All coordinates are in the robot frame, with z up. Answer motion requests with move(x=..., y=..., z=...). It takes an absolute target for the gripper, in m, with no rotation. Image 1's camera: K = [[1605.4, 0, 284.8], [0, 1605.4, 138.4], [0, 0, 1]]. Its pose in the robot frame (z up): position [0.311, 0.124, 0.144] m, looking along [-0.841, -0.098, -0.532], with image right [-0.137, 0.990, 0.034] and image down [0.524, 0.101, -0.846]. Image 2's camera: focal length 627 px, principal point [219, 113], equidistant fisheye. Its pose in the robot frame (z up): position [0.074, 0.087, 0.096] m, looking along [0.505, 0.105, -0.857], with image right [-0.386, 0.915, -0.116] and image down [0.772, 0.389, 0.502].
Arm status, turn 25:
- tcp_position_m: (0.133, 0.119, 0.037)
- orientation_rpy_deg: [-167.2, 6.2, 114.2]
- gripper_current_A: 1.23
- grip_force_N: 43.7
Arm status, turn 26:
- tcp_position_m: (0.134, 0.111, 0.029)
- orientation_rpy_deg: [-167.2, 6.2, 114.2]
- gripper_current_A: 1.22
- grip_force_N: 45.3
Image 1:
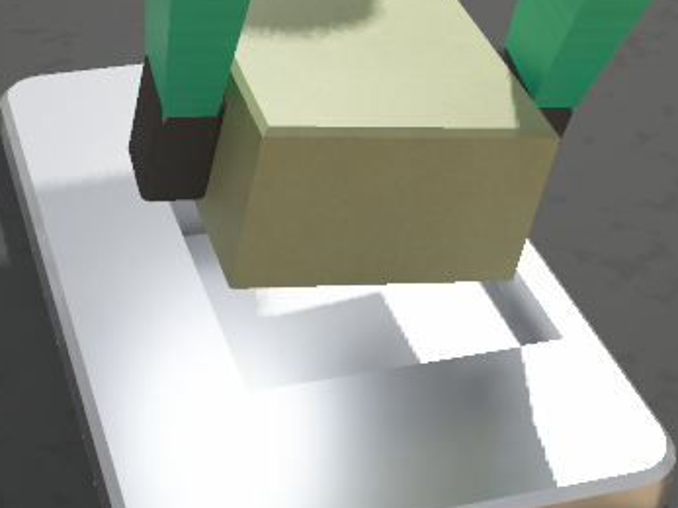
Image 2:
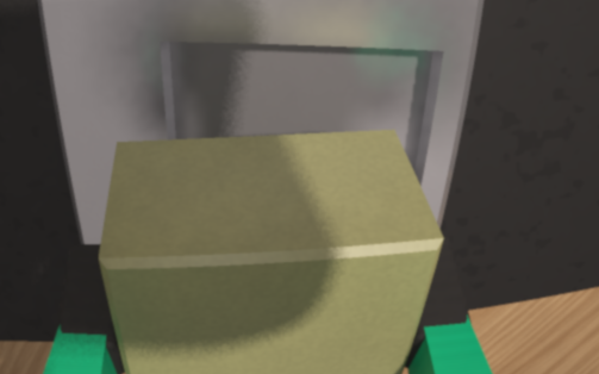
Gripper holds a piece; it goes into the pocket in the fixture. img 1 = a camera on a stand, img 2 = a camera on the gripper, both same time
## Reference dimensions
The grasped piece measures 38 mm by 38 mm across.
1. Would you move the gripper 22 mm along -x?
move(x=0.112, y=0.111, z=0.029)
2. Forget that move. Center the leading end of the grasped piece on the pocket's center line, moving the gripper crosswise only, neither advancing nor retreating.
move(x=0.129, y=0.115, z=0.029)
